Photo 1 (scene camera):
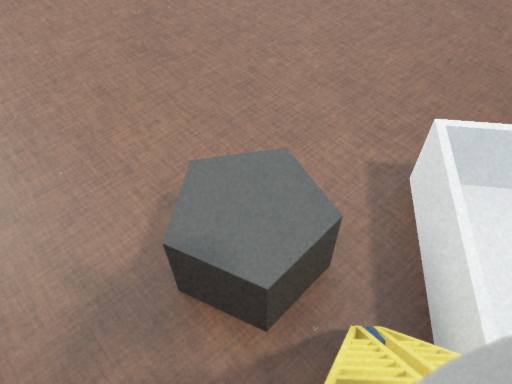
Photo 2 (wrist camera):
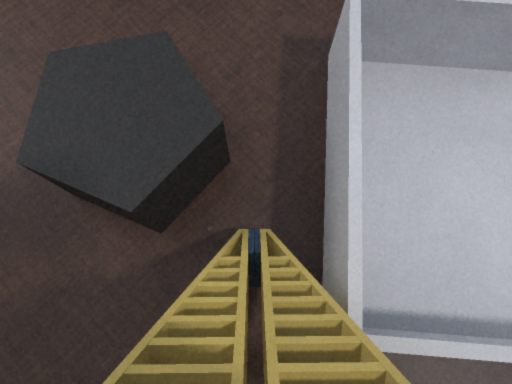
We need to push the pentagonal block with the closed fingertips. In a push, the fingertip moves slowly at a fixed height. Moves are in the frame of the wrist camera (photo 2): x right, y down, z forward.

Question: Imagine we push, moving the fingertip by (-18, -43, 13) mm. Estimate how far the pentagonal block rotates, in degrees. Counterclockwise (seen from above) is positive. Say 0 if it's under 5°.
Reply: 21

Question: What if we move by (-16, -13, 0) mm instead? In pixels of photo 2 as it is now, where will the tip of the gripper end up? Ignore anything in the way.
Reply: (212, 210)

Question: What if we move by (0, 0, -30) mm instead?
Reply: (253, 260)

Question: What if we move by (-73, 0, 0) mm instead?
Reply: (61, 245)
